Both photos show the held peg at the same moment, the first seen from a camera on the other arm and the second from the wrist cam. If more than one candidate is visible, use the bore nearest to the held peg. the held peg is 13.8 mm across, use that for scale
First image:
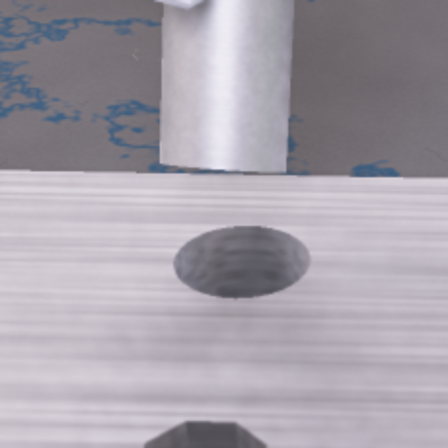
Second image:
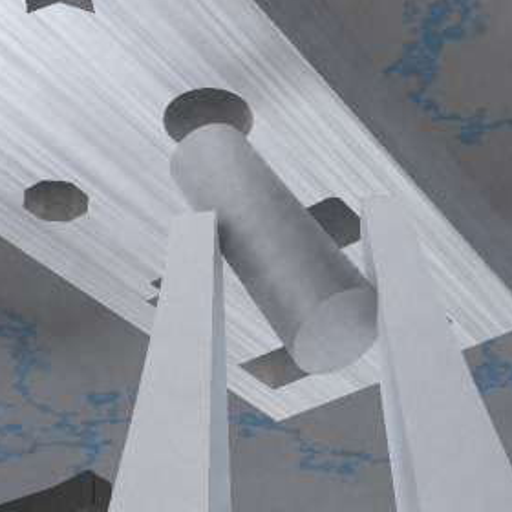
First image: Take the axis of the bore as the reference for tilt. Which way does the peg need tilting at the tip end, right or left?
Right
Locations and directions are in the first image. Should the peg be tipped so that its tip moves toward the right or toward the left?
Its tip should move toward the right.
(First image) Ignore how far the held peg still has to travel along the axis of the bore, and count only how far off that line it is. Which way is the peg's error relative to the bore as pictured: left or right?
Left
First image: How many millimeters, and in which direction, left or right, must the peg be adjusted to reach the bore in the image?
1.3 mm, right
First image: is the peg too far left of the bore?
yes
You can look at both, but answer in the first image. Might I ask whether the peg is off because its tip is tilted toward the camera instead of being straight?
Yes
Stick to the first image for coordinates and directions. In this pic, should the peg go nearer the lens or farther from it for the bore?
Nearer
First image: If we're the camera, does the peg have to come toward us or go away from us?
toward us
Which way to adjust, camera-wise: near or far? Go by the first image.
Near.
